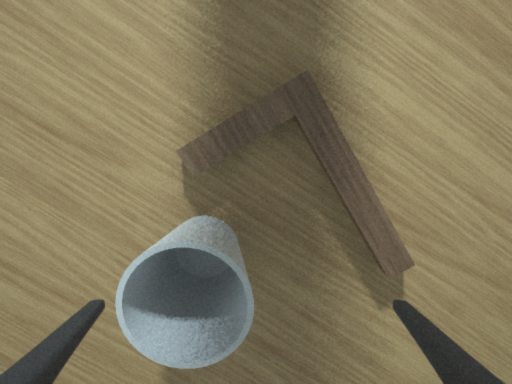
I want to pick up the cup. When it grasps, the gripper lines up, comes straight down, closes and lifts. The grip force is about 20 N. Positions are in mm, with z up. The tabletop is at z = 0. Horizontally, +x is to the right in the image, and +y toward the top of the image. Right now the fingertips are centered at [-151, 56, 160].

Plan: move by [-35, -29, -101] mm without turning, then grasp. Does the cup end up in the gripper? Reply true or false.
true

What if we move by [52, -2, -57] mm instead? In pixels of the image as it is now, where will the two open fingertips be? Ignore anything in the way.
[245, 253] and [452, 254]

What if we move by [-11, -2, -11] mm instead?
[86, 295] and [355, 296]

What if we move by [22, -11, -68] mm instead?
[192, 262] and [387, 263]

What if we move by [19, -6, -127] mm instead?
[199, 225] and [354, 225]
